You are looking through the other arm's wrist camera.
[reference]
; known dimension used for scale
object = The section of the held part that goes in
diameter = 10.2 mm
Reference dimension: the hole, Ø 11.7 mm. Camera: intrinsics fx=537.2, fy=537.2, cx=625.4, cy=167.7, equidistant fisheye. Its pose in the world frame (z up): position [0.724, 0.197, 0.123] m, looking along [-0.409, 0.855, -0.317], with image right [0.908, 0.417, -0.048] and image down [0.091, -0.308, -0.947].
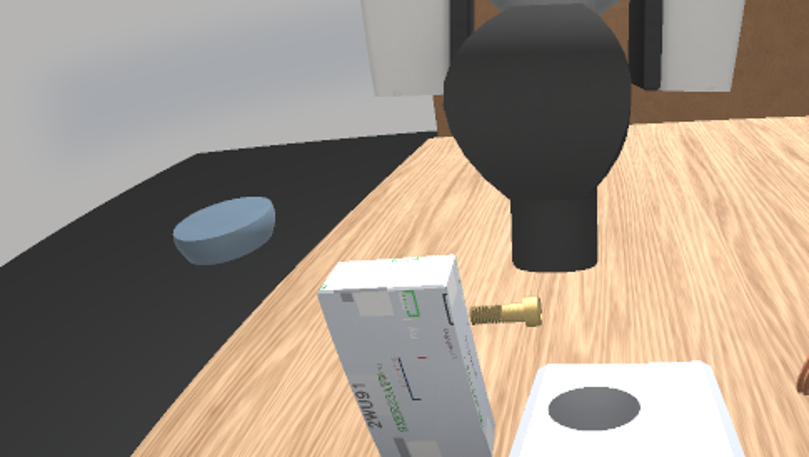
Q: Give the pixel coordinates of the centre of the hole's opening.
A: (594, 407)
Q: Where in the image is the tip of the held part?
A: (555, 264)
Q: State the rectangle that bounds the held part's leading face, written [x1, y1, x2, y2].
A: [514, 257, 595, 272]
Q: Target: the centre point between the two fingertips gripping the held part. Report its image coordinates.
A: (554, 87)
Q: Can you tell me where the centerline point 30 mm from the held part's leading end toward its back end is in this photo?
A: (553, 15)
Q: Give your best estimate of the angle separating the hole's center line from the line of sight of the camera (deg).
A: 60°
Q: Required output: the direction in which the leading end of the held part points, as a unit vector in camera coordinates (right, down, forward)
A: [0.01, 1.00, 0.01]
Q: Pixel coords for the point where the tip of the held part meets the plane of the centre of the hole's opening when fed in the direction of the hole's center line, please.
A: (562, 401)
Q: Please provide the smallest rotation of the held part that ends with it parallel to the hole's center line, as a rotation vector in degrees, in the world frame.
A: [4, 1, 0]
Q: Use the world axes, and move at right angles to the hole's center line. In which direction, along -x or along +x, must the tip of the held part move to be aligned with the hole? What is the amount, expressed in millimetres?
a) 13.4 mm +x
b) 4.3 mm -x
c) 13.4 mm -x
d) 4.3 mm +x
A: d
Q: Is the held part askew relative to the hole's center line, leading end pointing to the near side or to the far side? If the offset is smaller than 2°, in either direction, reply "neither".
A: Near side
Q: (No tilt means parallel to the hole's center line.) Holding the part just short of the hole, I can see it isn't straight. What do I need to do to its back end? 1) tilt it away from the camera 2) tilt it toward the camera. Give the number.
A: 2
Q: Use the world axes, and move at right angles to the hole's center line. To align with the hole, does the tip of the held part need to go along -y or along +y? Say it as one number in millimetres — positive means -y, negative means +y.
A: -0.5
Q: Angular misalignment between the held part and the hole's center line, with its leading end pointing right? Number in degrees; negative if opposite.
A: -1
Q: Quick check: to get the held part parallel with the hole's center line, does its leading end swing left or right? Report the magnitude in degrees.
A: Right, 1°
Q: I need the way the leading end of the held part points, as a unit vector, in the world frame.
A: [0.10, -0.30, -0.95]
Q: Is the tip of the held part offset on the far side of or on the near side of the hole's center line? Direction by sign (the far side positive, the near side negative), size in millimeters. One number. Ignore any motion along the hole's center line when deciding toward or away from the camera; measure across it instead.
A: +1.8
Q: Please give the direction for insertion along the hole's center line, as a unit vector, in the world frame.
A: [0.08, -0.24, -0.97]
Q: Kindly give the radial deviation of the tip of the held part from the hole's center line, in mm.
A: 4.3 mm
